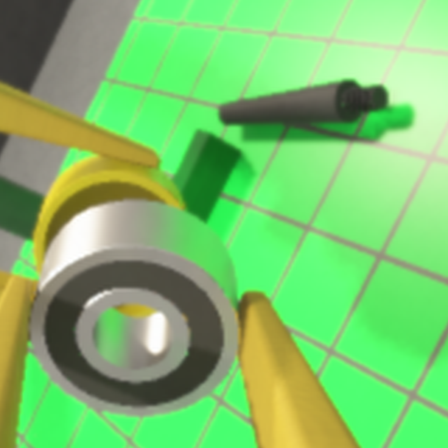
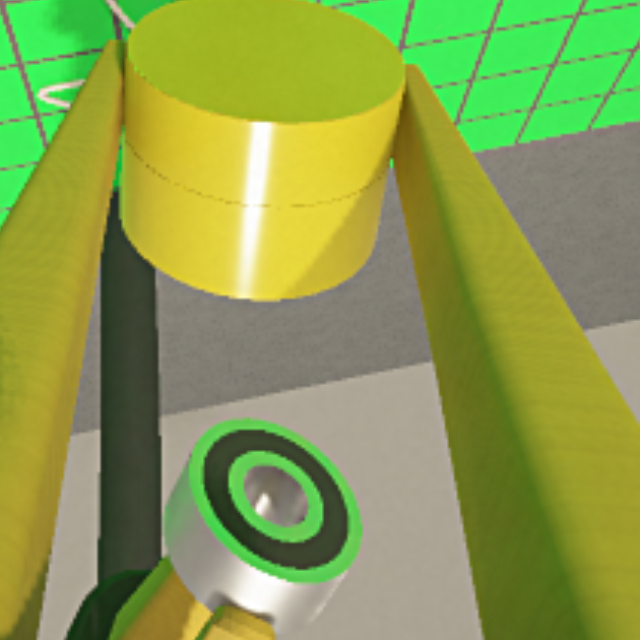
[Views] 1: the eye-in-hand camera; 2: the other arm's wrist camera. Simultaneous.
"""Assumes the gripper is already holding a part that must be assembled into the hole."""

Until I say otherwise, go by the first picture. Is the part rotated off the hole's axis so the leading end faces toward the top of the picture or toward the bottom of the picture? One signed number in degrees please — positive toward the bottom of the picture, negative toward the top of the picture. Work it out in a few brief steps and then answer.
Leading end at [138, 287]
10 mm back along its center line: [134, 316]
If it were straight, that would be at [140, 303]
The difference has a component of 14.0 px toward the bottom of the picture
At about 5.25 px/mm, that's 14.0 / 5.25 = 2.7 mm
Its back end leans asin(2.7 / 10) = 16° that way, so its leading end points toward the top of the picture
Final answer: -16
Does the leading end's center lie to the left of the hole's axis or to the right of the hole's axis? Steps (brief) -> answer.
Leading end at [138, 287], hole at [113, 250]
Gap along the axis ≈ 69.3 mm
Pushed straight in, it lands at [130, 209]
Its miss has a component of 15.3 px to the right
Scale that way ≈ 3.78 px/mm
Offset = 15.3 / 3.78 = 4.0 mm
Final answer: Right
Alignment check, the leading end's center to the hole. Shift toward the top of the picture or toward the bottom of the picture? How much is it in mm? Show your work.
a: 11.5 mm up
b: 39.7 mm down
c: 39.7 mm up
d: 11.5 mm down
Leading end at [138, 287], hole at [113, 250]
Gap along the axis ≈ 69.3 mm
Pushed straight in, it lands at [130, 209]
Its miss has a component of 42.0 px toward the top of the picture
Scale that way ≈ 3.66 px/mm
Offset = 42.0 / 3.66 = 11.5 mm
Final answer: d
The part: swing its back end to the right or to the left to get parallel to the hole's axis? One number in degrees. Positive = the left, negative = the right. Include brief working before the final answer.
Leading end at [138, 287]
10 mm back along its center line: [134, 316]
If it were straight, that would be at [140, 303]
The difference has a component of 4.7 px to the left
At about 5.56 px/mm, that's 4.7 / 5.56 = 0.8 mm
Its back end leans asin(0.8 / 10) = 5° that way, so its leading end points to the right
Final answer: -5
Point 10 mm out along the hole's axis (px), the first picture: [114, 260]
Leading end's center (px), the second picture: [276, 494]
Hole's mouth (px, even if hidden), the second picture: [246, 214]
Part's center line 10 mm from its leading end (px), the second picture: [257, 526]
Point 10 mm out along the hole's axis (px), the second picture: [241, 260]
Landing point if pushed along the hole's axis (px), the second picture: [317, 215]
